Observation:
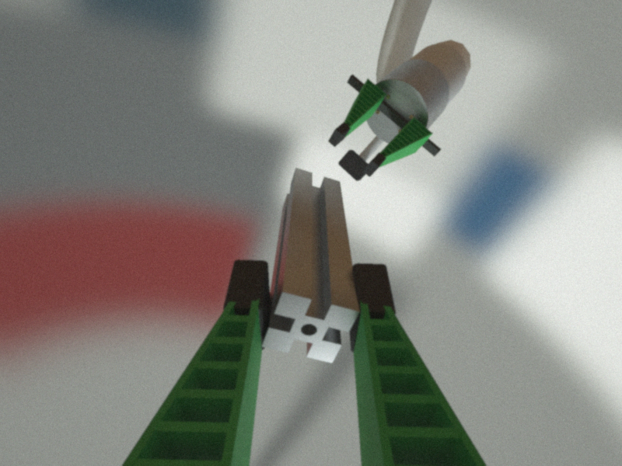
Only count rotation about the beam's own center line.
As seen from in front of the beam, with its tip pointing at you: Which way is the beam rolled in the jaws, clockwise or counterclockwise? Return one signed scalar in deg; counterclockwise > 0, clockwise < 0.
17

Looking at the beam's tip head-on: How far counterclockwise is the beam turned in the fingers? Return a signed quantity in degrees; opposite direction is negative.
17

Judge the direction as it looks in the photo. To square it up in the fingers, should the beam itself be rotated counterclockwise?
Yes
